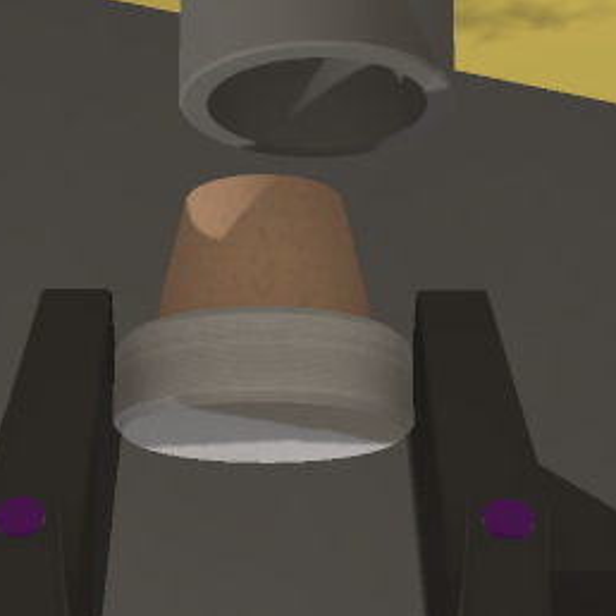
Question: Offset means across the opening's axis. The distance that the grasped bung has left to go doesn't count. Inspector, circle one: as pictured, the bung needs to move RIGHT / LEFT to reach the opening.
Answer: Right
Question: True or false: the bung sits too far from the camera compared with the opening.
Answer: True
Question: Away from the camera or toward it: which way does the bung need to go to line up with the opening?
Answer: toward
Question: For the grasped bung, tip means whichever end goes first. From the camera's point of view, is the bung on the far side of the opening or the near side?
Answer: The far side
